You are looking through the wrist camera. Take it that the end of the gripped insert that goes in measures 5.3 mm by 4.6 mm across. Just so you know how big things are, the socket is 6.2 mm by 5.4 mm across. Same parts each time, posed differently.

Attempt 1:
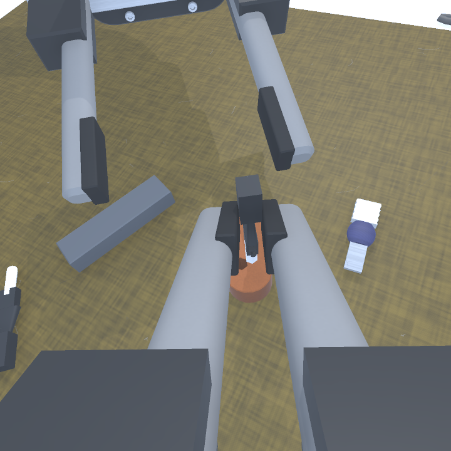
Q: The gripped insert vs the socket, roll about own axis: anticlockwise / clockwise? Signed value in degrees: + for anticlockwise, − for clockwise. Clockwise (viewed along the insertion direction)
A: -1
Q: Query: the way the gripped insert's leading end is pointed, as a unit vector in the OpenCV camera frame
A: [0.08, 0.53, 0.85]

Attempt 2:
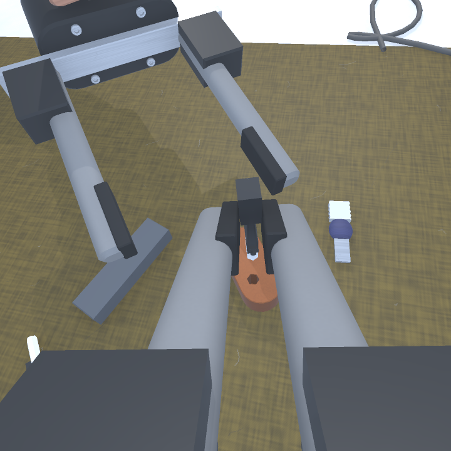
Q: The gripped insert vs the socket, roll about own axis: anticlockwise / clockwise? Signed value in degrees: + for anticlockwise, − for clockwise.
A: -19
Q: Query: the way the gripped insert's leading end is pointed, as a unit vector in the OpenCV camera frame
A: [0.10, 0.48, 0.87]
